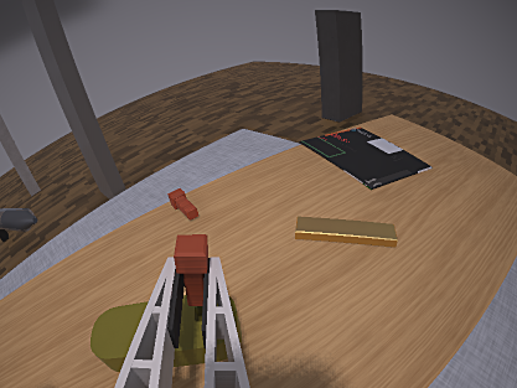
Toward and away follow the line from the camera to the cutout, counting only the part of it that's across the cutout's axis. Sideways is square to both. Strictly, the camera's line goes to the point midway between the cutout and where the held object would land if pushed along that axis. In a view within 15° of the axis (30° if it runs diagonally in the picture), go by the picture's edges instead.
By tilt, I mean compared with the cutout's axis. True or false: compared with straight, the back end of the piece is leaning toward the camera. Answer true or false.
true

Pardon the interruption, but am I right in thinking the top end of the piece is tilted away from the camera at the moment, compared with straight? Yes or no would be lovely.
No

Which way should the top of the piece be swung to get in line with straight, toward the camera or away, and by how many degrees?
Away from the camera, 4.6°

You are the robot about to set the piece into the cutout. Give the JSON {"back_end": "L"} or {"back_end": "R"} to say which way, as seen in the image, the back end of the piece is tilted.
{"back_end": "R"}

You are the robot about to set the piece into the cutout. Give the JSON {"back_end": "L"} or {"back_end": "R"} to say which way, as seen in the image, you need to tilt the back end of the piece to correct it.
{"back_end": "L"}
